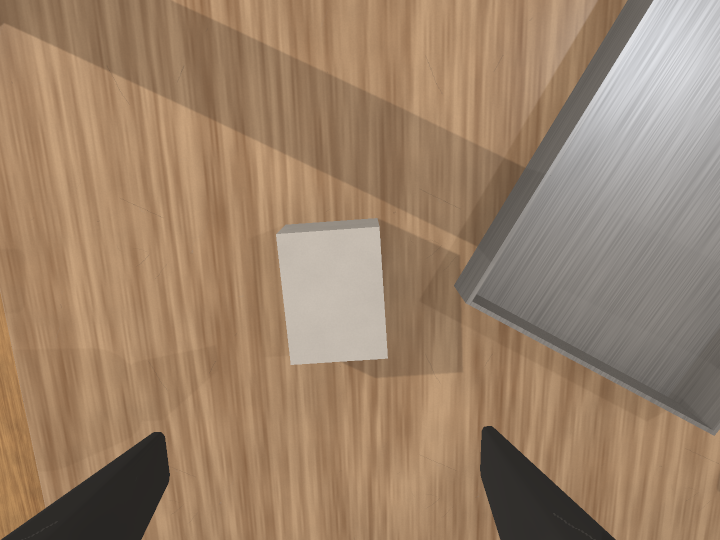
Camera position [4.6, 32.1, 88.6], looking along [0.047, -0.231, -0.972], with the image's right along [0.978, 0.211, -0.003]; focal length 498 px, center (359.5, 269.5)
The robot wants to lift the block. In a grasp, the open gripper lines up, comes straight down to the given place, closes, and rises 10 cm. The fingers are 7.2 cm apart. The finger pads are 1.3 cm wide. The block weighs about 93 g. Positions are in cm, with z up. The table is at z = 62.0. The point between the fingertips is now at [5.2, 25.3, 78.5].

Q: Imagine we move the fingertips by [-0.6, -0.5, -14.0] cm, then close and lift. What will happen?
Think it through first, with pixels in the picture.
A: Open fingertips: [259, 296] and [401, 293]
Their height above the table: 2.5 cm
Way in: clear.
The fingers overlap it by 0.5 cm from their tips.
Width at the pads: 4.9 cm
Once gripped, the pads press on it head-on.
Weight: about 93 g
Center of mass: [335, 289], 0.1 cm horizontally from the middle of where it's gripped
The pads can hold that.
Answer: It's held firmly, and lifts cleanly.
